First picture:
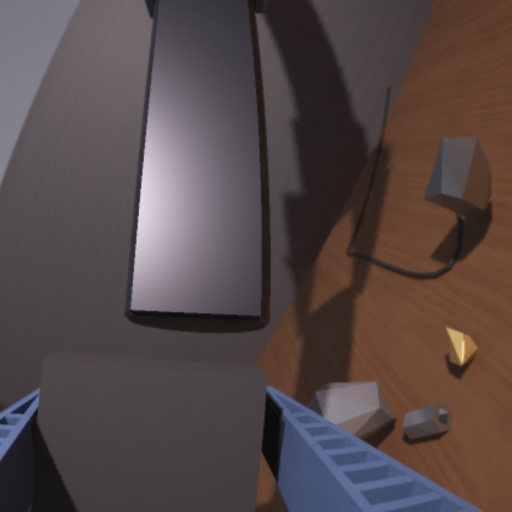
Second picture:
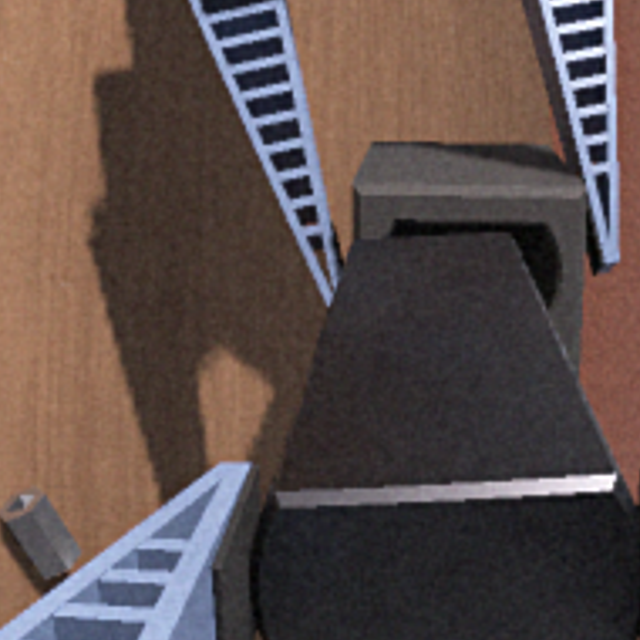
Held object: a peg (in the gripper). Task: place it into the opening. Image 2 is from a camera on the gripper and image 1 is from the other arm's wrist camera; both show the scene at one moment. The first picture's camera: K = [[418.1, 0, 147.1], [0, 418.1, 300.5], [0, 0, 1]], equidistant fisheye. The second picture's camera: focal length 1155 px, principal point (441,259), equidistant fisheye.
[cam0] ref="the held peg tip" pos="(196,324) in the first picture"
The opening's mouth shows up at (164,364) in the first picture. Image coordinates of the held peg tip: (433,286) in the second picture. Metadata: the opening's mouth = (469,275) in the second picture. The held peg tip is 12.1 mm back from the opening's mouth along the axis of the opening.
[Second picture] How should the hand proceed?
Roll the peg 3.7° clockwise, as seen from its tail end. Move the peg 8.4 mm right. Then push it straight in.
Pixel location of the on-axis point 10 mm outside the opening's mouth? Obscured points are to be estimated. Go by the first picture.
(167,329)
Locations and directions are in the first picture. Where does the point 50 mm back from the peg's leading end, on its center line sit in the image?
(203,168)
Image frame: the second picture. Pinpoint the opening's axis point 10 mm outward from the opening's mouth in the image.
(470,284)
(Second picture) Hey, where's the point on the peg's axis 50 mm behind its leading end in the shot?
(436,345)
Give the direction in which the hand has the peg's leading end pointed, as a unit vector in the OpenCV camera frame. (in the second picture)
[-0.02, -0.19, 0.98]
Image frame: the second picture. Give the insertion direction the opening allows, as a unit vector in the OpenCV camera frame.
[-0.01, -0.20, 0.98]
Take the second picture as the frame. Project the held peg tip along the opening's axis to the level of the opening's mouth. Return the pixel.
(433,275)
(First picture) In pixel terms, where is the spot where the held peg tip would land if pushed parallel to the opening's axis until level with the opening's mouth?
(193,366)
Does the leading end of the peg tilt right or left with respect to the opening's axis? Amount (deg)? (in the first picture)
Right, 0.7°
